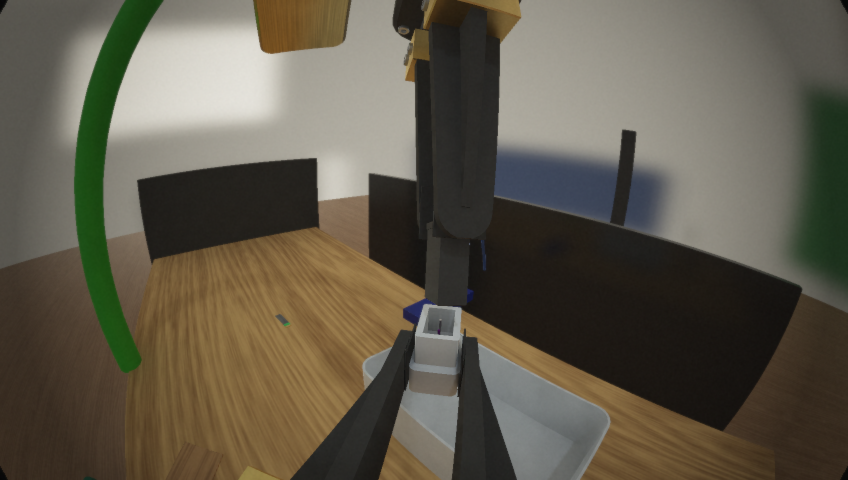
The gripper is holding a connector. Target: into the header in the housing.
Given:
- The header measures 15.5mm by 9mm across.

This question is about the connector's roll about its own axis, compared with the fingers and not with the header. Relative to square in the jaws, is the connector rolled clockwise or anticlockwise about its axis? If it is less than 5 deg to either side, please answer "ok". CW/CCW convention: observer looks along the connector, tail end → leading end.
ok

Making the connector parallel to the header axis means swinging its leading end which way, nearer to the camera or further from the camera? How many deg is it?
Further, 20 deg

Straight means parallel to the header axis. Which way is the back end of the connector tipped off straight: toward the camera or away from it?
The back end is tipped away from the camera.

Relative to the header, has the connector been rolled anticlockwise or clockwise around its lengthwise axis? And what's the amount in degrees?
Anticlockwise, 20 deg

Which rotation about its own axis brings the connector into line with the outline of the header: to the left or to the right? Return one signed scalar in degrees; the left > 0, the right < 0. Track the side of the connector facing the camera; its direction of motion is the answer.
20

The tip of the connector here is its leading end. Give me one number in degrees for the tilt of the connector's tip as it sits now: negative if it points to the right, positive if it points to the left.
-2°

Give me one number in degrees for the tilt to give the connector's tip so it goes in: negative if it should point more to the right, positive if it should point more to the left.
+2°

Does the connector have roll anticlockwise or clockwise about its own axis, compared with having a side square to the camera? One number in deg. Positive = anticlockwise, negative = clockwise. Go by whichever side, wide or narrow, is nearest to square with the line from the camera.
18

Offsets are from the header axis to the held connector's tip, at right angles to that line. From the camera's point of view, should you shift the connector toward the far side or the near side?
The far side

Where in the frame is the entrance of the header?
[440, 320]

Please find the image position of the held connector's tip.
[444, 301]

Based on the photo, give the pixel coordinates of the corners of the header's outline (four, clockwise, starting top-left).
[429, 307], [455, 310], [452, 336], [422, 332]

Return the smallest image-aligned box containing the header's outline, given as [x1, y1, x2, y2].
[422, 307, 455, 336]

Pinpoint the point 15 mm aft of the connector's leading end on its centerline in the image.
[446, 251]

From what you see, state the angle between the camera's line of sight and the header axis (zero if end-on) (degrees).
57 deg

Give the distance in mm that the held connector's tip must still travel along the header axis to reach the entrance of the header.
8.1 mm

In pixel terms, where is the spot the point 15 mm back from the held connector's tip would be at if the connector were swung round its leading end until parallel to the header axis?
[447, 254]

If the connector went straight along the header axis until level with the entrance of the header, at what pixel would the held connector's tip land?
[442, 324]
